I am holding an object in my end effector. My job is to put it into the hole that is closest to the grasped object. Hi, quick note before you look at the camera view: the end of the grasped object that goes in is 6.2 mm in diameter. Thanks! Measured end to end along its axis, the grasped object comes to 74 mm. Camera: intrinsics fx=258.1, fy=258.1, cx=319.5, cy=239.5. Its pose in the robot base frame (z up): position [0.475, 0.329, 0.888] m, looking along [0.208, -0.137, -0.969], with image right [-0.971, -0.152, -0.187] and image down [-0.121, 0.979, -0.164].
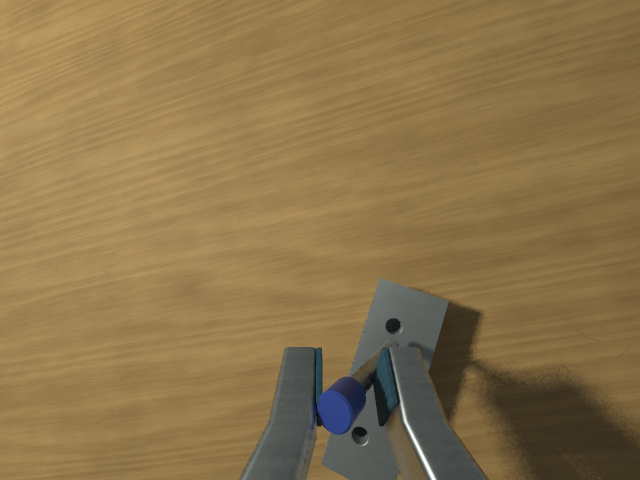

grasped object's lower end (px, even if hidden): (392, 344)
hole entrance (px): (393, 326)
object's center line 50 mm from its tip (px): (363, 379)
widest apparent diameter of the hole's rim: 17 px
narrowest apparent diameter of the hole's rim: 15 px
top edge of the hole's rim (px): (393, 318)
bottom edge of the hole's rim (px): (394, 334)
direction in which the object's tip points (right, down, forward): [0.44, 0.14, 0.89]
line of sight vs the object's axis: 17 deg
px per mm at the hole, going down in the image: 1.9
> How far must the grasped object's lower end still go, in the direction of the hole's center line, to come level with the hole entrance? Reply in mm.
Can't tell exactly when looking along the axis: roughly 6 to 22 mm. A side view would help.
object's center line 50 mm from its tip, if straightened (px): (407, 382)
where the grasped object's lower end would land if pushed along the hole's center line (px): (391, 339)
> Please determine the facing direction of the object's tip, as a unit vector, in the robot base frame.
[-0.26, -0.05, -0.96]
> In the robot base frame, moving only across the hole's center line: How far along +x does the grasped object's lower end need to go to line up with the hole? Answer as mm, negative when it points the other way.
-0.7
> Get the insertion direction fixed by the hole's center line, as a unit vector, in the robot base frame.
[0.00, 0.00, -1.00]
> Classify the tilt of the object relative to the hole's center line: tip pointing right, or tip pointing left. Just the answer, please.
right
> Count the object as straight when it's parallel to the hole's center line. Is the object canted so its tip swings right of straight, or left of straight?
Right
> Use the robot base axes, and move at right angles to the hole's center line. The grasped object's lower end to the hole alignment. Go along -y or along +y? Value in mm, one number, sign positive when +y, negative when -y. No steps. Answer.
-7.0
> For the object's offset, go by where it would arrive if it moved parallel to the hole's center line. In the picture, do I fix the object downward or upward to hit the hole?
Fix it upward in the picture.
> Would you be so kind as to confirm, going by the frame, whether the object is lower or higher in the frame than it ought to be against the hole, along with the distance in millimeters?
Lower, 6.8 mm
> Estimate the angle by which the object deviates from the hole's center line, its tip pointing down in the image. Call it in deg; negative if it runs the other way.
-1
